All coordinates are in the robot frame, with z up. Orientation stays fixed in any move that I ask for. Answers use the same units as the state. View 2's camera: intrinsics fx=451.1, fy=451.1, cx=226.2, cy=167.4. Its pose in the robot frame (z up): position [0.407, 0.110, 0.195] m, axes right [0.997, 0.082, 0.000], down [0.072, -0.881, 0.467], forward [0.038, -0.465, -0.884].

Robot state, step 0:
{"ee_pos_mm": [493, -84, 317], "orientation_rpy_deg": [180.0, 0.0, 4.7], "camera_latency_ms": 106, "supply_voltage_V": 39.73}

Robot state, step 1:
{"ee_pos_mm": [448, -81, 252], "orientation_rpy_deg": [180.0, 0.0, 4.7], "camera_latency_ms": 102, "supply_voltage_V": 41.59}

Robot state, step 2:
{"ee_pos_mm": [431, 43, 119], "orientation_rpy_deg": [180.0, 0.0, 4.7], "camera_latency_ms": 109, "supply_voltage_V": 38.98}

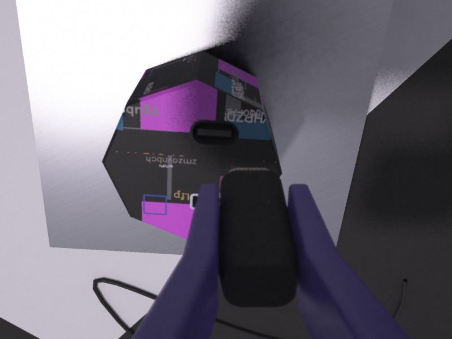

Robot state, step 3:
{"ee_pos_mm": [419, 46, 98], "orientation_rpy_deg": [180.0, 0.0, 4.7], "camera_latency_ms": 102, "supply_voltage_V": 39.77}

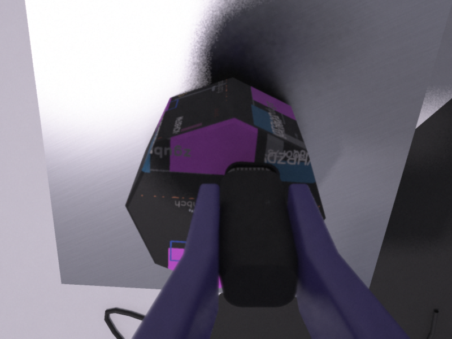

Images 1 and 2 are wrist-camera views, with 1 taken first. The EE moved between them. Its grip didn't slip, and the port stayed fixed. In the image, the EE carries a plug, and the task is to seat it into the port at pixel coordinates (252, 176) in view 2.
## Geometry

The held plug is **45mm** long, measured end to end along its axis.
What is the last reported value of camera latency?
102 ms
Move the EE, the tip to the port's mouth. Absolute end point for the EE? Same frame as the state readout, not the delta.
[420, 46, 97]
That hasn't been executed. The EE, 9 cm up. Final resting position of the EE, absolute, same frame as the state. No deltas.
[419, 46, 188]
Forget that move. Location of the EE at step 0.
[493, -84, 317]
